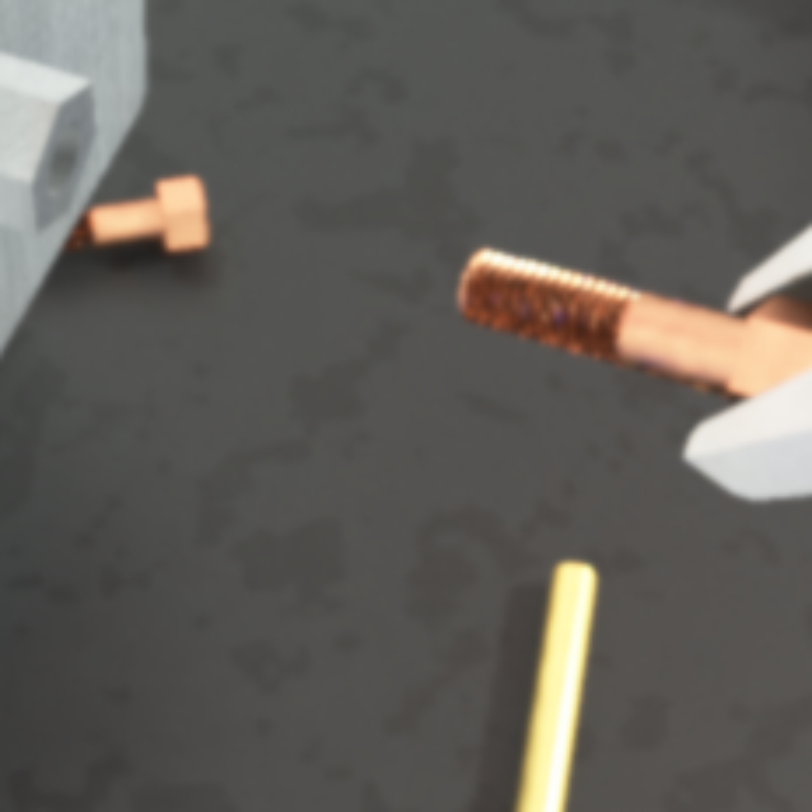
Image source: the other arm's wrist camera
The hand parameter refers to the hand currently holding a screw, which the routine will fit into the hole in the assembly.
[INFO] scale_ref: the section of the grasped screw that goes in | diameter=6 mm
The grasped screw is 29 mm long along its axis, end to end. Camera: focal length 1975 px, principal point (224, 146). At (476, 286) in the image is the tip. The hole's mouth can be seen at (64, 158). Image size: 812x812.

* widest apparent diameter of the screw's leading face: 73 px
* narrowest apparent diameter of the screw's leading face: 30 px
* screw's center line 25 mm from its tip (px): (780, 370)
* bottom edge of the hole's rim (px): (52, 195)
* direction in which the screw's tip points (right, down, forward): [-0.82, -0.21, 0.53]
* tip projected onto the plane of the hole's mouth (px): (64, 156)
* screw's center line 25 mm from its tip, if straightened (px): (788, 384)
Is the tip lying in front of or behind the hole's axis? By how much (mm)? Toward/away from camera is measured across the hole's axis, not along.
0 mm
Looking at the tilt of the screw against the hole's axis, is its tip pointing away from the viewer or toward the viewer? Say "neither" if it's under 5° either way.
away
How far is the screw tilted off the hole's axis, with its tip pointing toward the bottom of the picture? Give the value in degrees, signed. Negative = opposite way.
2
